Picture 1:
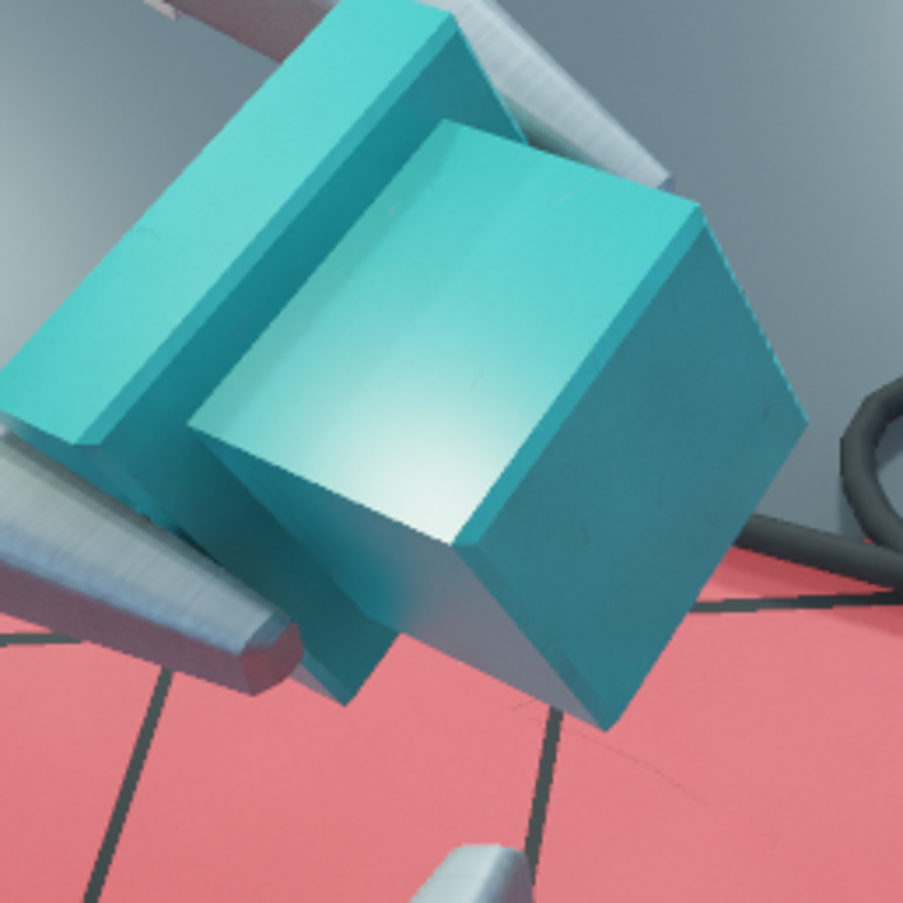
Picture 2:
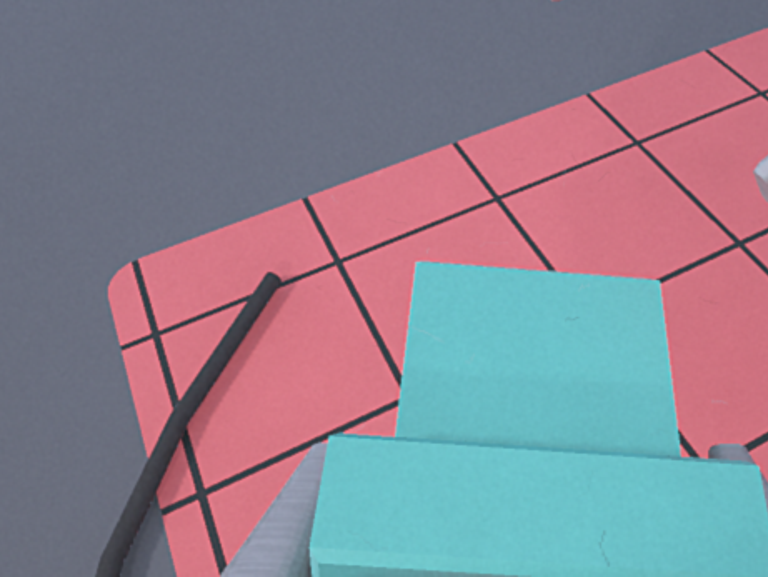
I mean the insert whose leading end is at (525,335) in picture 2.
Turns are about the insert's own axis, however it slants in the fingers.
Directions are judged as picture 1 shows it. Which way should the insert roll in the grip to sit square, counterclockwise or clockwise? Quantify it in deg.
Clockwise, 7.7°
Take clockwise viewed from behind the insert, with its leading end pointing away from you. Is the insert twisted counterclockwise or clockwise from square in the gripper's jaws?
Clockwise
